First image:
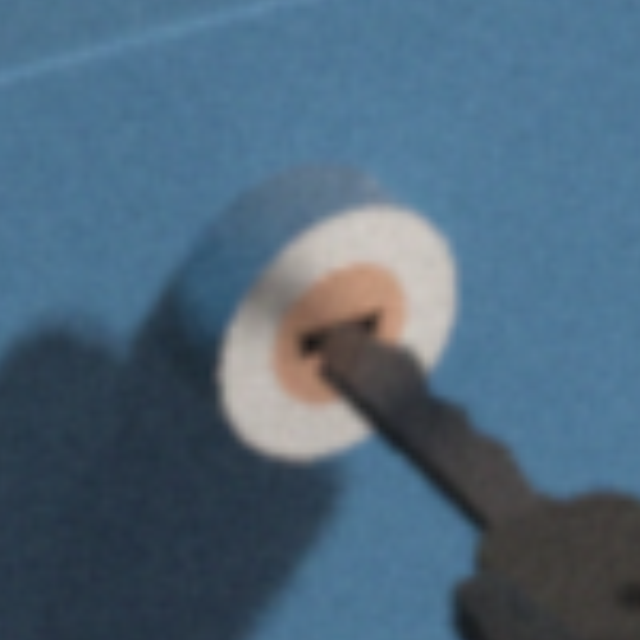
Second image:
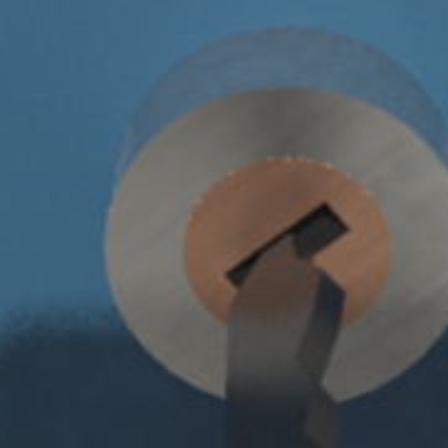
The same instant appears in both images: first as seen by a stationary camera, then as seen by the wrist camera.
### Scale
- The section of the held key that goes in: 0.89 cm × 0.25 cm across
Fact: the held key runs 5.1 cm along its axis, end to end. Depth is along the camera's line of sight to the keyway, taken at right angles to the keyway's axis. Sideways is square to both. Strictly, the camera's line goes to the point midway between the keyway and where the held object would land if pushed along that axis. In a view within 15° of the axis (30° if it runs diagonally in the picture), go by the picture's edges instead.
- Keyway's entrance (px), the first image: (339,334)
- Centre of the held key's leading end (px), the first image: (341,336)
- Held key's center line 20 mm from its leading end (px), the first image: (459,449)
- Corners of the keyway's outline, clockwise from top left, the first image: (298,333), (382,307), (380,335), (296,361)
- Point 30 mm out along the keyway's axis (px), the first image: (524,493)
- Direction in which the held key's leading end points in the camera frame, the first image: [-0.50, -0.60, 0.62]
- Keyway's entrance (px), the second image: (286,251)
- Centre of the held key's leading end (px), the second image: (288,254)
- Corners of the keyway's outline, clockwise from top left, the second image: (222,273), (325,200), (351,229), (249,302)
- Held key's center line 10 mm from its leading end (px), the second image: (290,350)
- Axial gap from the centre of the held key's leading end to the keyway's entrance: 0.0002 m
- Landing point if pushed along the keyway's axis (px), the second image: (288,252)
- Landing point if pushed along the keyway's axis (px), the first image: (340,335)
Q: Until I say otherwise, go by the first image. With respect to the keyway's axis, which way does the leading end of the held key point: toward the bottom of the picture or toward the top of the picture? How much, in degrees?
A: 2° up
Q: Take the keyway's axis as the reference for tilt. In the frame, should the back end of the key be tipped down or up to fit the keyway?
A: up
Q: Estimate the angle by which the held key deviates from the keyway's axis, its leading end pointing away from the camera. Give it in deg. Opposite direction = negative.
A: -1
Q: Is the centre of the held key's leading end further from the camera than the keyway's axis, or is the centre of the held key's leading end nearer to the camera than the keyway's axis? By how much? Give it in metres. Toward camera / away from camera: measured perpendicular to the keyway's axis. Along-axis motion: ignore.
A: 0.0001 m further
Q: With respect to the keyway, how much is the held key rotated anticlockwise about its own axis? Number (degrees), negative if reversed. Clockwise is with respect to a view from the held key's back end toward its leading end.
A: 2
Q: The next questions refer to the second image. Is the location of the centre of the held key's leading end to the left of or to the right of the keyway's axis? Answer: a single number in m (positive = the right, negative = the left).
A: 0.0001
